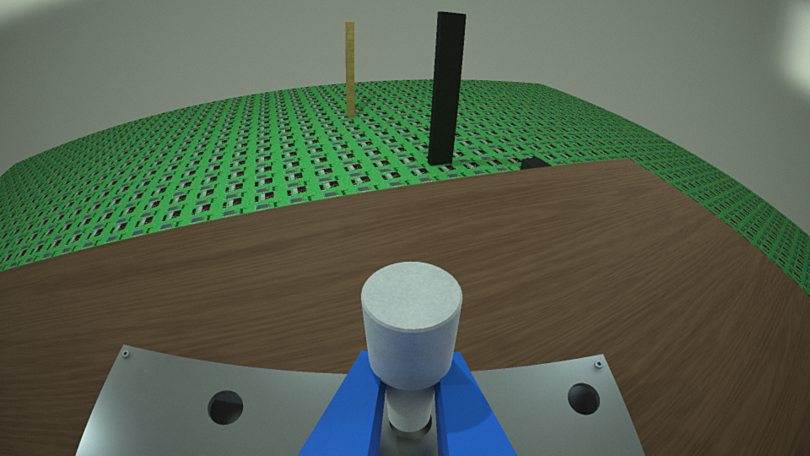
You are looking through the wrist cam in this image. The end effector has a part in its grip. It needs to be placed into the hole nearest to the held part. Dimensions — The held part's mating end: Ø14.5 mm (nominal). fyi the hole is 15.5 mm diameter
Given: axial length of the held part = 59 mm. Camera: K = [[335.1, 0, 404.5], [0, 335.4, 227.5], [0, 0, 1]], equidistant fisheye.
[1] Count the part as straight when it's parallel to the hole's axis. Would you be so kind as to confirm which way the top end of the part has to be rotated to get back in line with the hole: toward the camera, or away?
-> Toward
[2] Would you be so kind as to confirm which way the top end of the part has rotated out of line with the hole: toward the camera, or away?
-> Away
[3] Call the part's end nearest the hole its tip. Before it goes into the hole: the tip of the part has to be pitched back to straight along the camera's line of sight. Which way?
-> Away from the lens
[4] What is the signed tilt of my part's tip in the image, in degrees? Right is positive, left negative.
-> 2°
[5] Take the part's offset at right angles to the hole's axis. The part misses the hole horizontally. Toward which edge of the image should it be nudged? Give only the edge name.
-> right
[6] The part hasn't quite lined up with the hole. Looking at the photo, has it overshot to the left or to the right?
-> It has overshot to the left.
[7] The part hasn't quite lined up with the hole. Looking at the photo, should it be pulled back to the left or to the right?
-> It should be pulled back to the right.
